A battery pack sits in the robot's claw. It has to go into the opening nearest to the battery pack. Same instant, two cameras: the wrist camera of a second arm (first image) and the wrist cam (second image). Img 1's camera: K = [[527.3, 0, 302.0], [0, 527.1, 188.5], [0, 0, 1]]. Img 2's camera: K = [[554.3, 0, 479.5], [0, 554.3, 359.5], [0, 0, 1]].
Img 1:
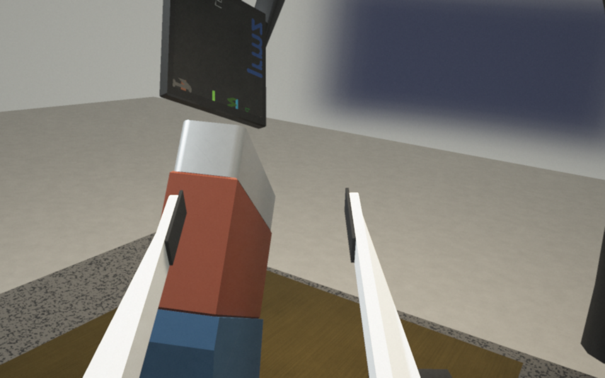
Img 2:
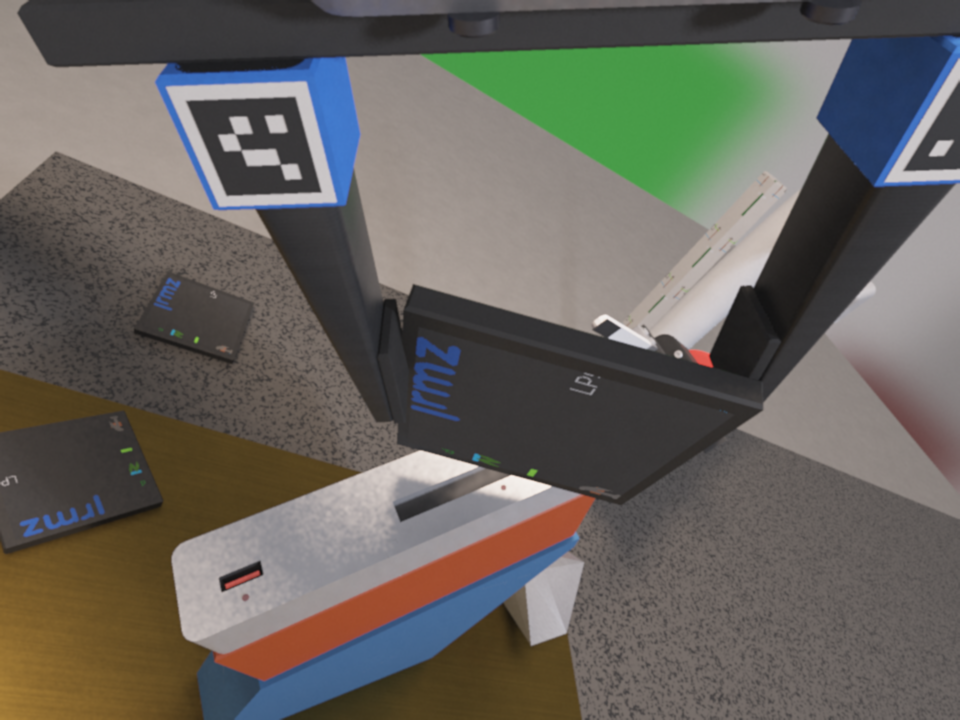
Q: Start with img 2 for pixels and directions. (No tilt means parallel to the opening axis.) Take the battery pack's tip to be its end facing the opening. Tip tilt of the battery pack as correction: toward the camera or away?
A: As correction, the tip should be tilted 5° toward the camera.

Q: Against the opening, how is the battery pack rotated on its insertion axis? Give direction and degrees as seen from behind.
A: Clockwise 37°

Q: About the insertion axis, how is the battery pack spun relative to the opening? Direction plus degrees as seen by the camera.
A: CW 37°

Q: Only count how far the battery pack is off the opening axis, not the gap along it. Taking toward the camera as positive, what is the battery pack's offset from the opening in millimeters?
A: 6.4 mm

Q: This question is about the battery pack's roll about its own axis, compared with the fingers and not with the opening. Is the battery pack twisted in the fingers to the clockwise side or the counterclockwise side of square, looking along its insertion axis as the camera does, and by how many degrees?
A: the clockwise side, 15 degrees

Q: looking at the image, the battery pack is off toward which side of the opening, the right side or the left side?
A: the right side

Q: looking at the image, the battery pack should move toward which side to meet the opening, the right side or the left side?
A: the left side

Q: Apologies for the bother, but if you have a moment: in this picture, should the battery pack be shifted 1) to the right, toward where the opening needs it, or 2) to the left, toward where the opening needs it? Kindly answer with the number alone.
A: 2

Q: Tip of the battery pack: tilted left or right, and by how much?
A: Left by 7°

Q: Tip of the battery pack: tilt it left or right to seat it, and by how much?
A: Right by 7°

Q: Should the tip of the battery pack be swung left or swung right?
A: It should be swung right.
